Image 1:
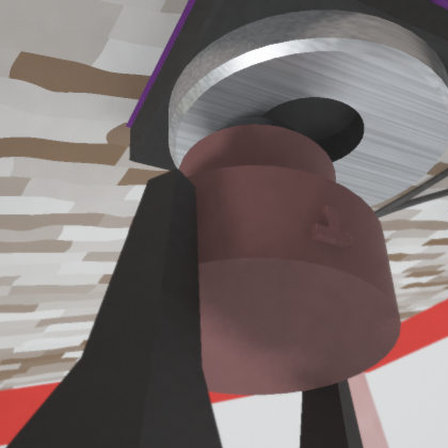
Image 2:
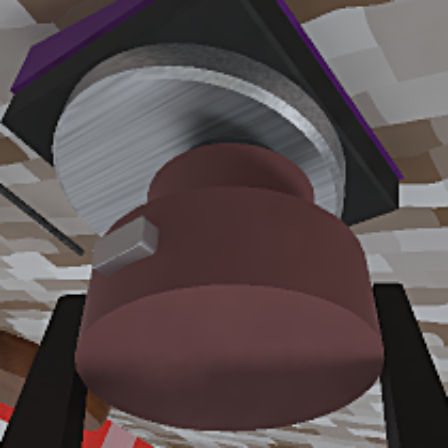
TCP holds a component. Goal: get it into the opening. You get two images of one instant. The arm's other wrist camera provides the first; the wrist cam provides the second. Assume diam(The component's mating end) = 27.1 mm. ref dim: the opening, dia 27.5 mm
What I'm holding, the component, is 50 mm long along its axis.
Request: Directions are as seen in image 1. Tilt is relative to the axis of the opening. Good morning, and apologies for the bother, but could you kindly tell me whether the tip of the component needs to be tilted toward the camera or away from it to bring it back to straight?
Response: Toward
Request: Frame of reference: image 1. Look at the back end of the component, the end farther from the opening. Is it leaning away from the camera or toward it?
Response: Toward it
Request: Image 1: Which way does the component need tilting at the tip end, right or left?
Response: Left
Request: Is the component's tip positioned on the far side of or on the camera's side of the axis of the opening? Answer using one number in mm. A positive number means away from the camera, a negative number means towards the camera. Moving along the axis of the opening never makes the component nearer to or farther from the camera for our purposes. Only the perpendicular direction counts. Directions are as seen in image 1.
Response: 2.3
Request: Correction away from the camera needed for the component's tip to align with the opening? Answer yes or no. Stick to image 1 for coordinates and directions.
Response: No
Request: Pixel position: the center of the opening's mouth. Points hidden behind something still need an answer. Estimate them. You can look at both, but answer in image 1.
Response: [308, 135]
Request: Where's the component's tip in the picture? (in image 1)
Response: [257, 157]
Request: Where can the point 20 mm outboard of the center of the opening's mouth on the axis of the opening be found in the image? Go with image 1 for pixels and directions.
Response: [315, 205]
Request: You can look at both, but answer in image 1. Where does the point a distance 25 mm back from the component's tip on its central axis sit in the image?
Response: [257, 239]
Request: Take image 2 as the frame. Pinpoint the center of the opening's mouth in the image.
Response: [224, 203]
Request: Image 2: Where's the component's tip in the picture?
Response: [231, 178]
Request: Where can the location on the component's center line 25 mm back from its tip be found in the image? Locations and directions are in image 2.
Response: [231, 265]
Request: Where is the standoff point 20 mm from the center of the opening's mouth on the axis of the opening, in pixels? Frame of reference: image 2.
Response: [211, 267]
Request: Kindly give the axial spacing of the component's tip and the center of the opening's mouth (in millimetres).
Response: 3.6
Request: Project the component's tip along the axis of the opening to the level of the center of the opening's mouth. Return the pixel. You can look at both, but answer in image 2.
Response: [234, 167]
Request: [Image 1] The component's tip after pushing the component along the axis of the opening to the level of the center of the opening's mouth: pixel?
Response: [257, 145]
